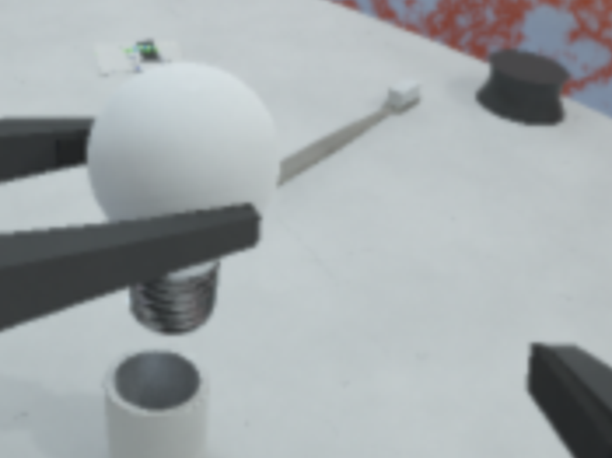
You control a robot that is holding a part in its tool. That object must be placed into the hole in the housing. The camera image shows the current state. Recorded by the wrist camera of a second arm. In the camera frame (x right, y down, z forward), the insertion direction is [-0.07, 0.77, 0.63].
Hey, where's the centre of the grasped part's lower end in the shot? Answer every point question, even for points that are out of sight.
(171, 304)
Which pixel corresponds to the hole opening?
(156, 379)
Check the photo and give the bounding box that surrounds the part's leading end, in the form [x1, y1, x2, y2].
[132, 274, 211, 335]
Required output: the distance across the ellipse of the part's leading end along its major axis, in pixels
80 px
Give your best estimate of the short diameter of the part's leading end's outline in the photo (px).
60 px
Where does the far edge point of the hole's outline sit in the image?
(156, 350)
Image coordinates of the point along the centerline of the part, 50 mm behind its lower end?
(182, 176)
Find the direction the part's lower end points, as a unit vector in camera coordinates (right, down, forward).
[-0.12, 0.64, 0.76]
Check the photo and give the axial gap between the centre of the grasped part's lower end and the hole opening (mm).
27.0 mm
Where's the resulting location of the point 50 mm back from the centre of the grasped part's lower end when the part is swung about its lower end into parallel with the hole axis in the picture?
(174, 155)
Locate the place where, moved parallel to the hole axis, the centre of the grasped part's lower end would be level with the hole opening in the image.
(171, 371)
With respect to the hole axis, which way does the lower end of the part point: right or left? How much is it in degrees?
left, 2.4 deg
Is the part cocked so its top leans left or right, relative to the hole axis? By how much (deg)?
right, 2.4 deg
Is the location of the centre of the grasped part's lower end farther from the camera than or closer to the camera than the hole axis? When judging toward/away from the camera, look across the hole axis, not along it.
farther
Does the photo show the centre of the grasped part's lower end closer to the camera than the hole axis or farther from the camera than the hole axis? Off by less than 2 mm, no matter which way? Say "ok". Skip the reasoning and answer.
farther
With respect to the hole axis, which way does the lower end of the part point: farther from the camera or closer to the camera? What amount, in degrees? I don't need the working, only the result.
farther, 10.9 deg
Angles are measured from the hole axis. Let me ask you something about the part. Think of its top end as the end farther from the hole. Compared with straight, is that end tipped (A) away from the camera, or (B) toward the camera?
B
